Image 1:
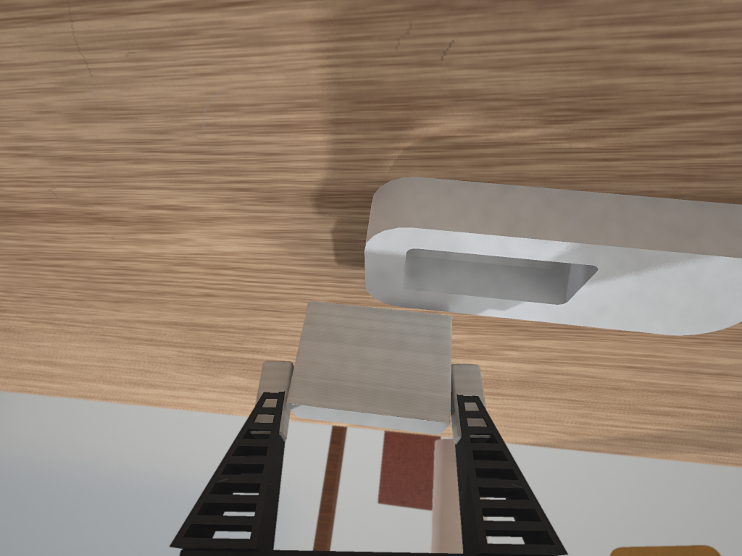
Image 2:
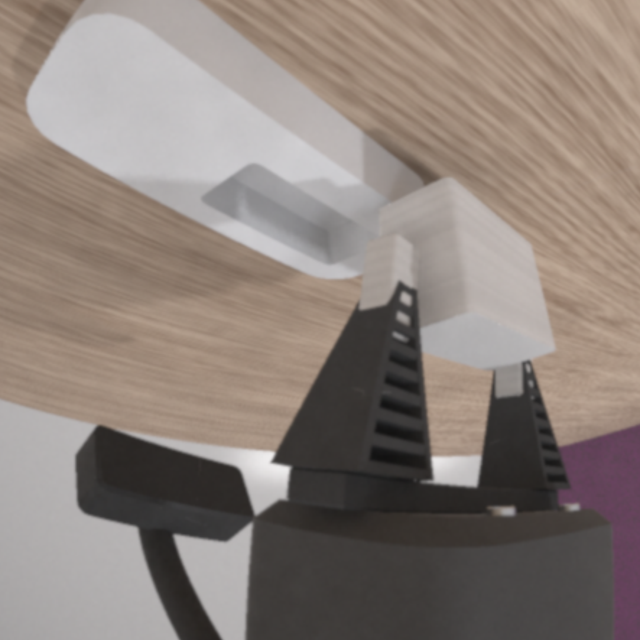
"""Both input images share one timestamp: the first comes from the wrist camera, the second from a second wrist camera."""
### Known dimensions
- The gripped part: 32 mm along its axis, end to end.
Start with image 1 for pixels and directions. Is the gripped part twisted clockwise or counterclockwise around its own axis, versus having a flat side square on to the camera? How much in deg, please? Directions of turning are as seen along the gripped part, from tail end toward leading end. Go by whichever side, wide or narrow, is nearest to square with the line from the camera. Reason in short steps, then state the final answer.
Across its leading end, its midline runs from (311, 313) to (447, 328)
Square to the camera, that would run from (311, 313) to (447, 329)
So it's rolled about 2° counterclockwise
=> 2° counterclockwise

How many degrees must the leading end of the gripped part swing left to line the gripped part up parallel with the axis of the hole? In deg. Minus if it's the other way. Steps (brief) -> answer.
Leading end at (379, 321)
30 mm back along its center line: (368, 412)
If it were straight, that would be at (368, 412)
The difference has a component of 0.0 px right
At about 3.29 px/mm, that's 0.0 / 3.29 = 0.0 mm
Its tail end leans asin(0.0 / 30) = 0° that way
=> 0

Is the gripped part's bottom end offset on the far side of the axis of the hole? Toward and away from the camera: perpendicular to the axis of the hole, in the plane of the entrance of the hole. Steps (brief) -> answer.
Image 1: leading end at (379, 321), hole at (491, 278)
Image 2: leading end at (462, 230), hole at (296, 222)
Let g be the gap along the axis, d the offset away from image 1's camera, and s the offset to the right in image 1
s ≈ -32.6 mm
In image 1 it looks 13.2 mm out along the axis: 0.87 g + 0.49 d + 0.08 s = 13.2
In image 2 it looks 0.6 mm out along the axis: 0.85 g - 0.42 d - 0.31 s = 0.6
Solving: g = 2.5 mm, d = 27.8 mm
=> yes
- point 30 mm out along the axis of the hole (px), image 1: (495, 390)
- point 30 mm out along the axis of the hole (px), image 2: (295, 335)
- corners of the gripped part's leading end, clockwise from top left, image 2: (375, 210), (449, 174), (533, 246), (471, 270)
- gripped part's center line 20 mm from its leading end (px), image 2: (474, 300)
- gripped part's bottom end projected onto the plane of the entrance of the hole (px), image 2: (460, 222)
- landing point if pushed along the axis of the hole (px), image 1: (379, 314)

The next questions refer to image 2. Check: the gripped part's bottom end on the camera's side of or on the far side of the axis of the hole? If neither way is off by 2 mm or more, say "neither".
far side

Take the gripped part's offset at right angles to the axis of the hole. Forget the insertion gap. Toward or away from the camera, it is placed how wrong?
Too far away from the camera

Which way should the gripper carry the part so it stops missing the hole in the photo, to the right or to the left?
It should carry it to the left.
